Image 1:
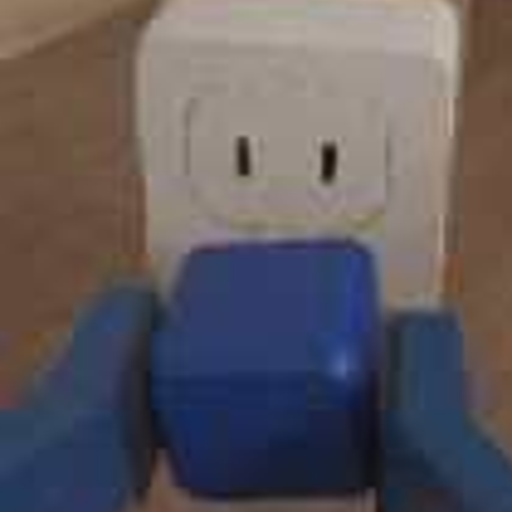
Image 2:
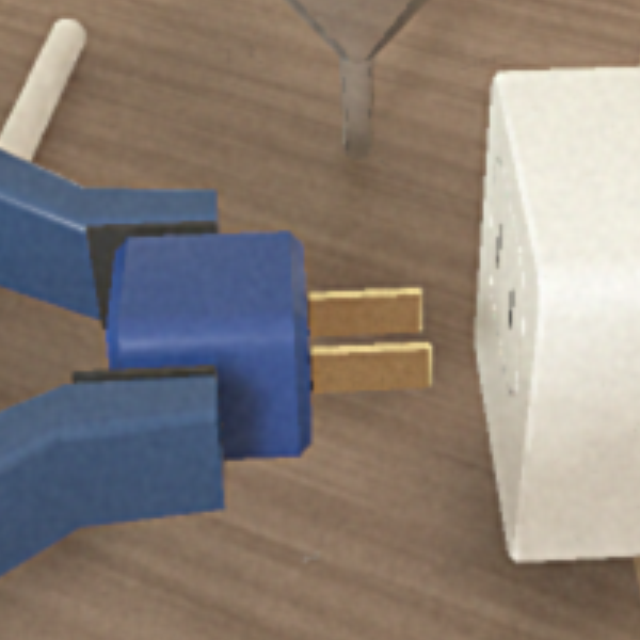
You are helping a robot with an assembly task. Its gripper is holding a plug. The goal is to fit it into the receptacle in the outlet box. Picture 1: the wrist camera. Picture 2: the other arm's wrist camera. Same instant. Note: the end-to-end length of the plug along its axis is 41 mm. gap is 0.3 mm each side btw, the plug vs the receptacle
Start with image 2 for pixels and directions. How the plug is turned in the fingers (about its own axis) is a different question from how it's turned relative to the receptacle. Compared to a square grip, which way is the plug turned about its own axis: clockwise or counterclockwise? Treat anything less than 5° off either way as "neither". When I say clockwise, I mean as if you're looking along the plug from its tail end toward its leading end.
Counterclockwise
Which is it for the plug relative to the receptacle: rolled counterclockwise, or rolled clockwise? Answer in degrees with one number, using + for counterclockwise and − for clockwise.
8
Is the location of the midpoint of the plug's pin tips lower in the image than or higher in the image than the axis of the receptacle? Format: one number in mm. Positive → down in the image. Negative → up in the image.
8
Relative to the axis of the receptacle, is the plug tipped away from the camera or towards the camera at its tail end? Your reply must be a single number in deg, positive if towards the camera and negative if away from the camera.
0
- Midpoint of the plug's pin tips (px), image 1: (303, 240)
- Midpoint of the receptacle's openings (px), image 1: (285, 160)
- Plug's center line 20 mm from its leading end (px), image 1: (284, 326)
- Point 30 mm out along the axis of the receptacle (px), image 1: (251, 279)
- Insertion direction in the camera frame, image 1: [0.01, -0.50, 0.87]
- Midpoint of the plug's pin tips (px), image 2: (426, 336)
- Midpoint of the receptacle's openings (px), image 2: (504, 276)
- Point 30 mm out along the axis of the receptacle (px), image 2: (279, 286)
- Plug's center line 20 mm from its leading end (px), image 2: (277, 343)
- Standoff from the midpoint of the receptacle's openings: 11 mm
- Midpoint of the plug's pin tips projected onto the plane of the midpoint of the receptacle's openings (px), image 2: (505, 333)
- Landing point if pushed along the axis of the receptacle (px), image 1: (313, 200)
